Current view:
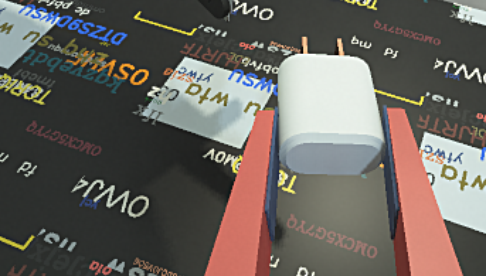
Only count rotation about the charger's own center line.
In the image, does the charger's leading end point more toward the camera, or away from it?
away
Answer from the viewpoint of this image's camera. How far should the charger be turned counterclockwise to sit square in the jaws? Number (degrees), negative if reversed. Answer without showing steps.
+9
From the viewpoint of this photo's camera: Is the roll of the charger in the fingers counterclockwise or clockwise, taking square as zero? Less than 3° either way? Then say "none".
clockwise
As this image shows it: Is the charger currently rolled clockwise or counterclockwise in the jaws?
clockwise
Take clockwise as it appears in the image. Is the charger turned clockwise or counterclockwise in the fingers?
clockwise
